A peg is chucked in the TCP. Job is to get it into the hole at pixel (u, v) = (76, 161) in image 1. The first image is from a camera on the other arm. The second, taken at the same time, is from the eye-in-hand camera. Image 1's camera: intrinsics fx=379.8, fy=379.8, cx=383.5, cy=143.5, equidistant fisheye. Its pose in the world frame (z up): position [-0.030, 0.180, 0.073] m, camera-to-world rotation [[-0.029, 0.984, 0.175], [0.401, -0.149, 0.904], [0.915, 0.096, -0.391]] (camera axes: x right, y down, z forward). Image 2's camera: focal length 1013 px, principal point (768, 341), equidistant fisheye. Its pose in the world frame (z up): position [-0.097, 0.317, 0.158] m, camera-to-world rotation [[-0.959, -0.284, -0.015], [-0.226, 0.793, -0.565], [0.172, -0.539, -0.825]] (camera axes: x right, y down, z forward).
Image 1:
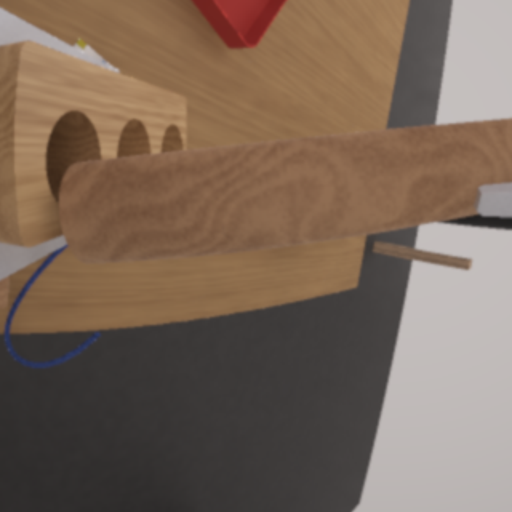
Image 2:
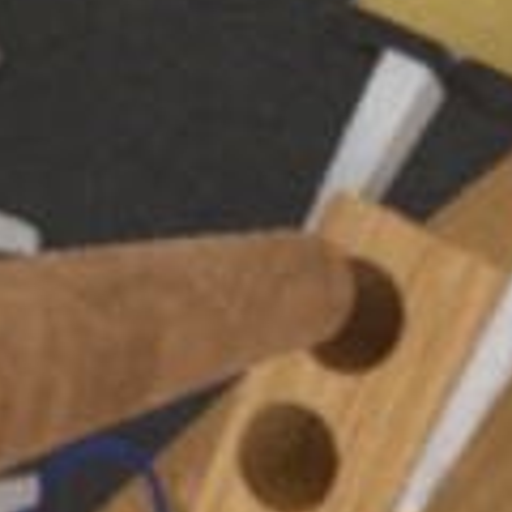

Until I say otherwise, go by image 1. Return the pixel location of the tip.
(84, 212)
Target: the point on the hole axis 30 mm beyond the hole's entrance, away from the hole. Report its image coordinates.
(175, 163)
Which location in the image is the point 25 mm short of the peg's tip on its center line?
(169, 205)
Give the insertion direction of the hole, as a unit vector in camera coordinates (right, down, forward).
[-0.99, 0.00, -0.16]
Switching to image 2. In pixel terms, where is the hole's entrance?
(350, 315)
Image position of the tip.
(300, 288)
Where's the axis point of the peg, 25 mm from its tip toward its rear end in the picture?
(253, 298)
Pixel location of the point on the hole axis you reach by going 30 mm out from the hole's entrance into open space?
(292, 308)
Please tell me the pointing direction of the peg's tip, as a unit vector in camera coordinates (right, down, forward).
[-0.06, -0.13, 0.99]
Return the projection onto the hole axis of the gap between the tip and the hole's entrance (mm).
2
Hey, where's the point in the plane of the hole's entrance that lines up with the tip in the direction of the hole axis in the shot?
(304, 288)
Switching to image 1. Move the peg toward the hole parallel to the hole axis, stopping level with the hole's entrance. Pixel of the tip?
(78, 212)
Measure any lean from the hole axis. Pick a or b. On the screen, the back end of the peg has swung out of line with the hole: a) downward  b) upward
b
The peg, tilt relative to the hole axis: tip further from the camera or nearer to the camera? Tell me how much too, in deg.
6° nearer
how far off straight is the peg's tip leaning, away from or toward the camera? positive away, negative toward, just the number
-6°
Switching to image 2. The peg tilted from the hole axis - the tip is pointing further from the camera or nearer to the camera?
Further
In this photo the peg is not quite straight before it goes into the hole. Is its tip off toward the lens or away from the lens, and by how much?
Away from the lens, 3°
